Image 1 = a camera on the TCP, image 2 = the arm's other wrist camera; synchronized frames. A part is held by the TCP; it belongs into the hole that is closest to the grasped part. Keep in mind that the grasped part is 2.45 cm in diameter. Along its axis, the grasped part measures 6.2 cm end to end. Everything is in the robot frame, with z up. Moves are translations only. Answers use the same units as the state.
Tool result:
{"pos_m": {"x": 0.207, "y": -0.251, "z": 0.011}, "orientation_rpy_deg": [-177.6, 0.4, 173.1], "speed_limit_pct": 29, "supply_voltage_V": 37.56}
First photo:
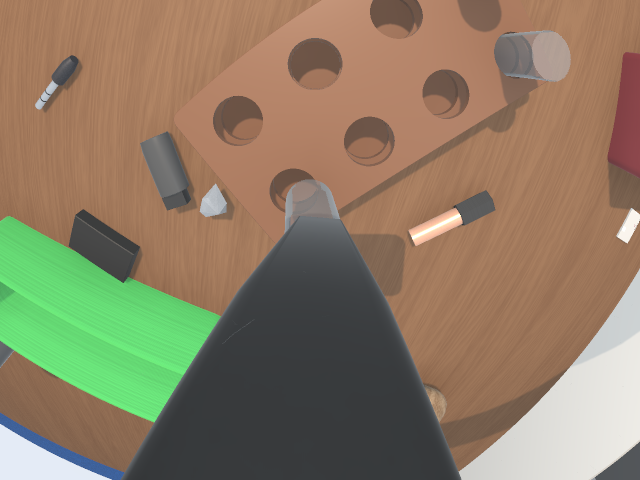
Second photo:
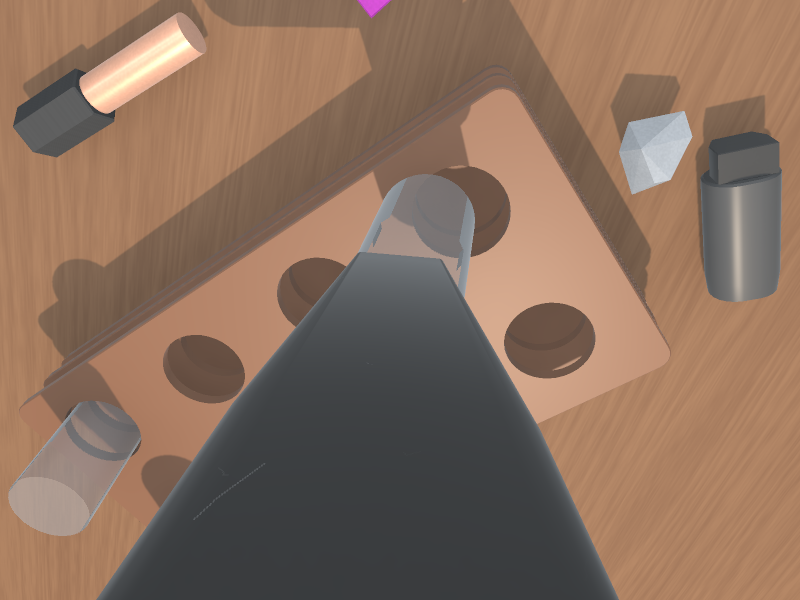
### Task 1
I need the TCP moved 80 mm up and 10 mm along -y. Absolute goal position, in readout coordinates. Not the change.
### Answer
{"x": 0.207, "y": -0.261, "z": 0.091}
